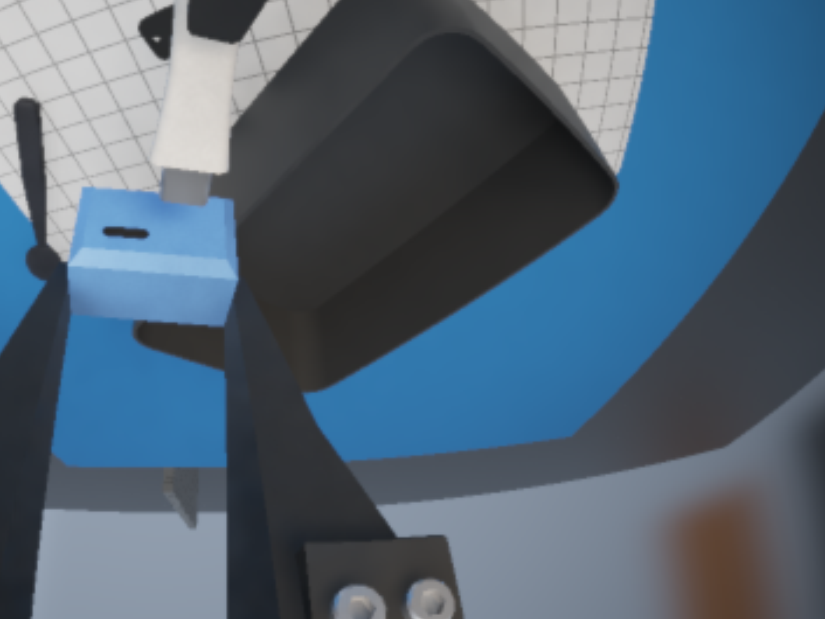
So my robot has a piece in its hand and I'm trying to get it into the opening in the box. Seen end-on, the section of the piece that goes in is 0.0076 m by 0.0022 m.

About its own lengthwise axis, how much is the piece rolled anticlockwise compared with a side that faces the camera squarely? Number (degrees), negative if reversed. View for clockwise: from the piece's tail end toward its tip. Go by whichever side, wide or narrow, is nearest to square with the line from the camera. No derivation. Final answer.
1

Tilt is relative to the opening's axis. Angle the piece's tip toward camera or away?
away

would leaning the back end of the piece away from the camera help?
no

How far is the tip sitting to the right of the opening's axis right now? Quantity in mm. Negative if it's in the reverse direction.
8.6

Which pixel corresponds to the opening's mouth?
(125, 232)

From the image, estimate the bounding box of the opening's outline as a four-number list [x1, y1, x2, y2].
[102, 225, 149, 239]

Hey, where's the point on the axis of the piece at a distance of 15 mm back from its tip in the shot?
(196, 111)

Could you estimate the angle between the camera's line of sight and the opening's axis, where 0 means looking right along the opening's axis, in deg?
43°

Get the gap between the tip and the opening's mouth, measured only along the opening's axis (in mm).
8.9 mm

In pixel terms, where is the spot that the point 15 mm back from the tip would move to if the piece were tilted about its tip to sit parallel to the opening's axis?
(195, 122)

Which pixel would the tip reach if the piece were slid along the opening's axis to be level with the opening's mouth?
(177, 239)
